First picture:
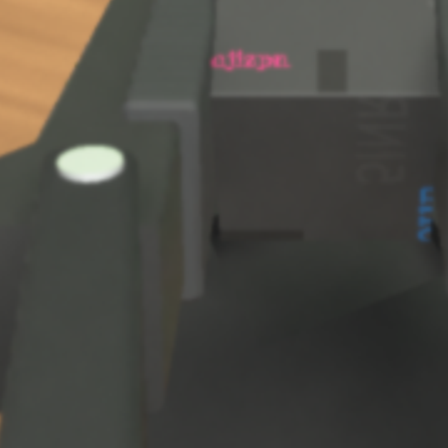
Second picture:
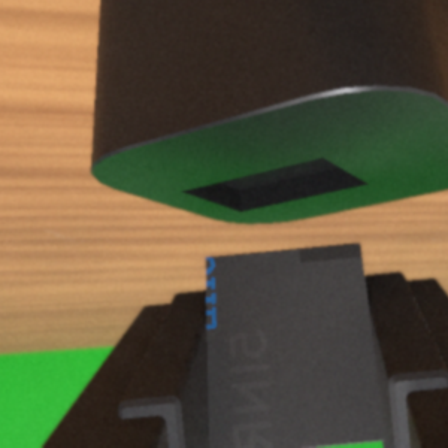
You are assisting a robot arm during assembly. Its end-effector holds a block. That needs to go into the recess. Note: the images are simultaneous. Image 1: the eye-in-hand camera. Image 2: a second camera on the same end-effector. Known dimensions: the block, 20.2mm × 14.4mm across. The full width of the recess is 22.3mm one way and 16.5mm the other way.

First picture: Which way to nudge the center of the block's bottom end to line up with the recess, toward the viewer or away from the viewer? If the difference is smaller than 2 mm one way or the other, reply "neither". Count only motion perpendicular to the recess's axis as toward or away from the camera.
neither
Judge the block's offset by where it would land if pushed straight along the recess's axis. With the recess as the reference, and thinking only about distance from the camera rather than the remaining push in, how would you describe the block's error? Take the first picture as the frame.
Further from the camera than the target
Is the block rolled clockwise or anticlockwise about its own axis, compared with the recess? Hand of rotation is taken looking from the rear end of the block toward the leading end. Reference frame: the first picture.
Clockwise
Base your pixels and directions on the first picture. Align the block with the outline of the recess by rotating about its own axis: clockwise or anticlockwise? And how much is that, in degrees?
24° anticlockwise
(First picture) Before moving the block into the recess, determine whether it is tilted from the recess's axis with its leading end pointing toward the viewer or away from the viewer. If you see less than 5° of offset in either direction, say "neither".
neither
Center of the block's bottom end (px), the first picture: [325, 180]
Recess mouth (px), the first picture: [330, 244]
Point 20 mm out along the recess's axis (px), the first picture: [330, 123]
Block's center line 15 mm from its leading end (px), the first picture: [325, 84]
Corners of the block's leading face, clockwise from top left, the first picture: [227, 123], [423, 123], [429, 241], [220, 241]
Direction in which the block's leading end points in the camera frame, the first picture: [-0.02, 0.70, 0.71]
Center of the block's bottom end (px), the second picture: [286, 259]
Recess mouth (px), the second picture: [277, 187]
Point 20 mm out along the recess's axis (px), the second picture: [288, 337]
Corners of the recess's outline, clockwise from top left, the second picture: [180, 191], [323, 157], [369, 184], [240, 212]
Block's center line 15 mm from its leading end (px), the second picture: [295, 379]
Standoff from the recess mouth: 10.0 mm
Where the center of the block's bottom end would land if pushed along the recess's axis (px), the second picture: [280, 188]
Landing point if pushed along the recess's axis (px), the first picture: [325, 238]
